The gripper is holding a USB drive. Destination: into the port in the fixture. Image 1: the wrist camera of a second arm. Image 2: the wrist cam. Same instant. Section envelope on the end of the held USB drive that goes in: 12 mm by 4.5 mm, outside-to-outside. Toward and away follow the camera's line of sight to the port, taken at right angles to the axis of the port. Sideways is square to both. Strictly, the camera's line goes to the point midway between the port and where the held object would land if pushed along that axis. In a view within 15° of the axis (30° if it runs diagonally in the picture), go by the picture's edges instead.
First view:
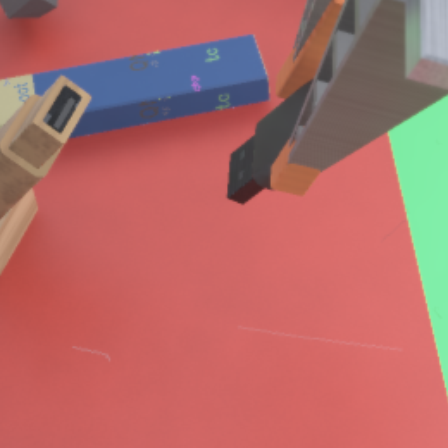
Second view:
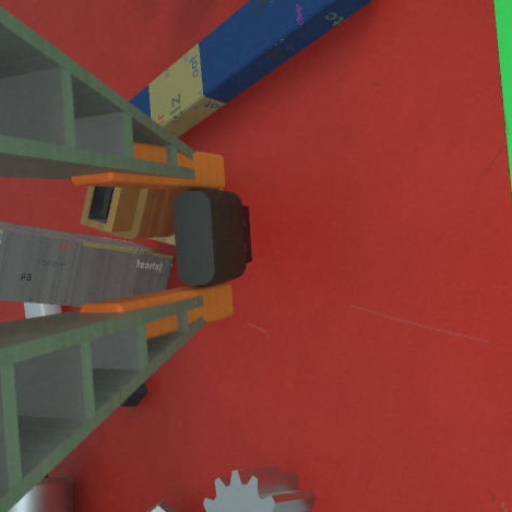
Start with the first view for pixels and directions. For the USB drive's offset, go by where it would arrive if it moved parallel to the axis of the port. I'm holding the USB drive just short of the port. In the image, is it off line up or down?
down
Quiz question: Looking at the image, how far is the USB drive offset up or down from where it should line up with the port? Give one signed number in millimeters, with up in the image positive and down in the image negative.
-37.2 mm
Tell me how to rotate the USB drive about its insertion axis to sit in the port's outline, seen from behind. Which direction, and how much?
Clockwise, 17.5 degrees
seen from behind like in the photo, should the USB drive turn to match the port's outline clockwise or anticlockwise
clockwise
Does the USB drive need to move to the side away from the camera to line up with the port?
No
